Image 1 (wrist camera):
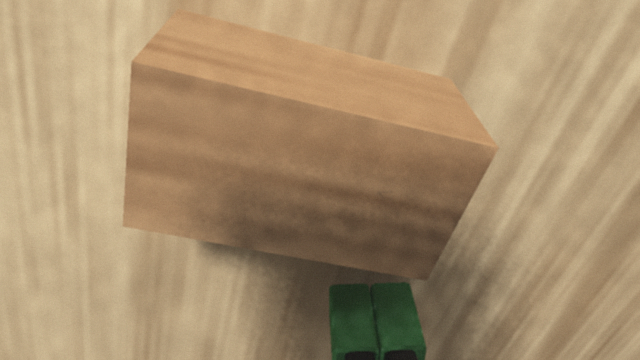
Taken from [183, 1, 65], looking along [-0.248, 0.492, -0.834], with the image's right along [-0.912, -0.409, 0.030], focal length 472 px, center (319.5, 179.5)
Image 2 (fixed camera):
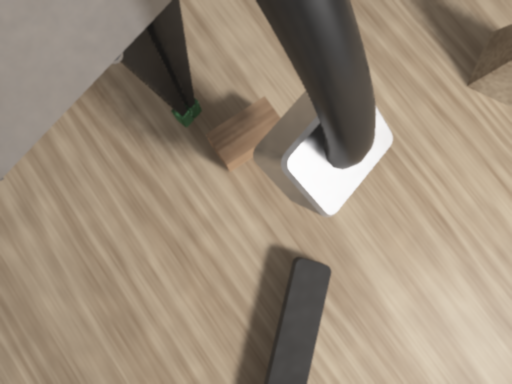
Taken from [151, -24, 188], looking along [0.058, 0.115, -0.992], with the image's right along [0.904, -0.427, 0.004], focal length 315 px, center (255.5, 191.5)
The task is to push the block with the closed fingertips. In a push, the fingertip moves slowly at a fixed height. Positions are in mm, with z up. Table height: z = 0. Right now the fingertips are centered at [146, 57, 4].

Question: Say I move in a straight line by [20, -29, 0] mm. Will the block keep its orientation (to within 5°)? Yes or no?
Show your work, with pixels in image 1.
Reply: The push goes from [368, 297] to [337, 129].
In image 1, it goes mostly up.
The center of mass is at [303, 145]. Projected to the push's height, it's at [303, 125].
The push's line passes right of the center of mass.
Pushing up, right of the center of mass, turns it counterclockwise.
Answer: No
